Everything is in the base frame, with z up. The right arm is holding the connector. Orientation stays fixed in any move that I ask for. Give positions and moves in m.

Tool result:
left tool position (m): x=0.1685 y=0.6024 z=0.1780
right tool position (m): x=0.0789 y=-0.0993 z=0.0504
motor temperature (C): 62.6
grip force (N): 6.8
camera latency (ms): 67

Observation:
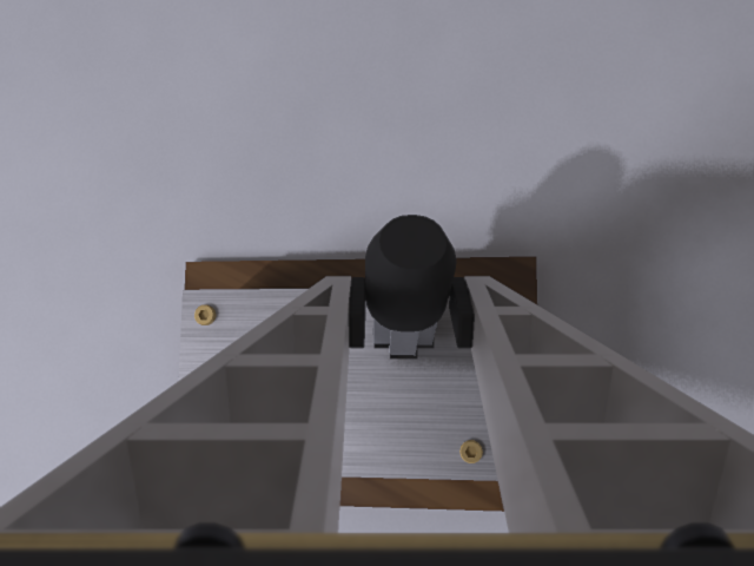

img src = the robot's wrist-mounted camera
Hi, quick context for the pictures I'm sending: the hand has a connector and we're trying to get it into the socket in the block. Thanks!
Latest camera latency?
67 ms
